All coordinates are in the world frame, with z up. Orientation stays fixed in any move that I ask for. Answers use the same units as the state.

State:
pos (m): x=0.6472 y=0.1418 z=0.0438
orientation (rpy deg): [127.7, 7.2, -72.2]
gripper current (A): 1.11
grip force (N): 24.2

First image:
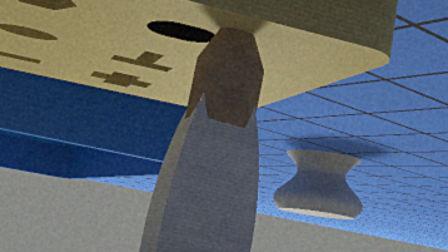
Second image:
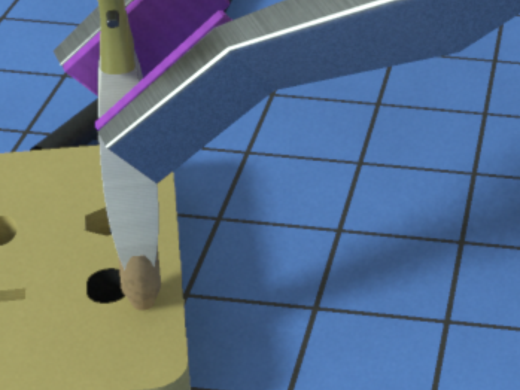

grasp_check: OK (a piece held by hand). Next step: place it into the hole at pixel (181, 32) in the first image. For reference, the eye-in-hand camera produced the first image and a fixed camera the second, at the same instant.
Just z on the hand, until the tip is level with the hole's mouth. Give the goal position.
x=0.6472 y=0.1418 z=0.0435
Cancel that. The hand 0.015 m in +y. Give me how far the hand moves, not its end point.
x=0.0000 y=0.0150 z=0.0000
